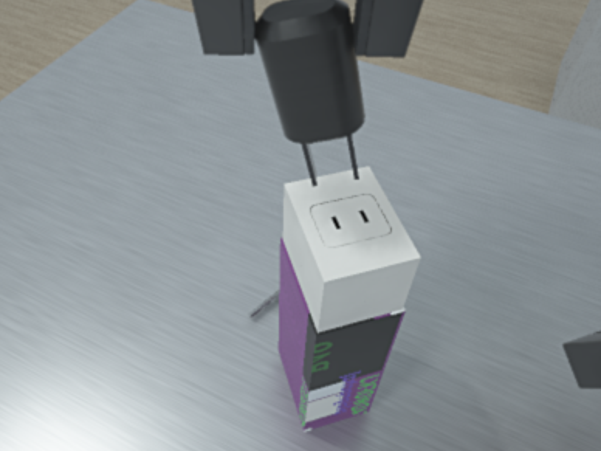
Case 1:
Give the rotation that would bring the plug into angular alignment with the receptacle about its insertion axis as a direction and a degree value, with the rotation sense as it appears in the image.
anticlockwise 16.4 deg
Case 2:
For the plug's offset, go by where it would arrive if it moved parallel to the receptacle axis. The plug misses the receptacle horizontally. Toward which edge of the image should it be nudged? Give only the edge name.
right
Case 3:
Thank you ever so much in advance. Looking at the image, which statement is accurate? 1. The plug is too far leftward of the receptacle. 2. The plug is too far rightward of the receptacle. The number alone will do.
1
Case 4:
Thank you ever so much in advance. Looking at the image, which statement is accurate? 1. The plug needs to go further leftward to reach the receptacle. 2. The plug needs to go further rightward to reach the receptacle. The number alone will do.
2
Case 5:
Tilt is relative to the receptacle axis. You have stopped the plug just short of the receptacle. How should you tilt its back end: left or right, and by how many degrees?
Right, 13.4°
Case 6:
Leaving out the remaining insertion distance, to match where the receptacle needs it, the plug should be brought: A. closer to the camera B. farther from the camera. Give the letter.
B
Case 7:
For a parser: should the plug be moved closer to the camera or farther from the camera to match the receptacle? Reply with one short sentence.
It should be moved farther from the camera.
